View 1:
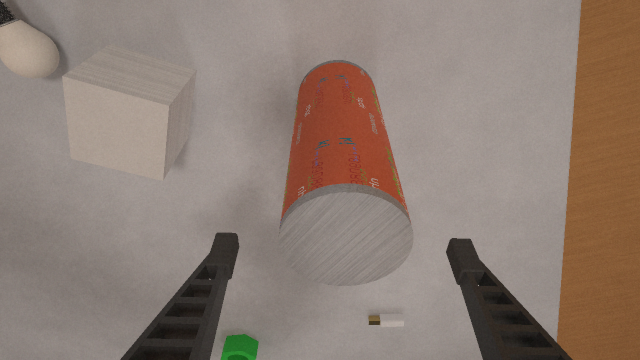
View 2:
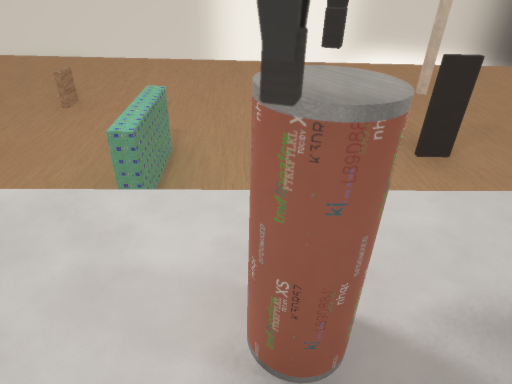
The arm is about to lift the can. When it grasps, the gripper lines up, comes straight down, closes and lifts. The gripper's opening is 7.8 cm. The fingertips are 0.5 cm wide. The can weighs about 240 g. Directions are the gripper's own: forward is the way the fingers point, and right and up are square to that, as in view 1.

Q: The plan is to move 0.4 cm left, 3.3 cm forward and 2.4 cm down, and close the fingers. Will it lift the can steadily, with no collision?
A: No
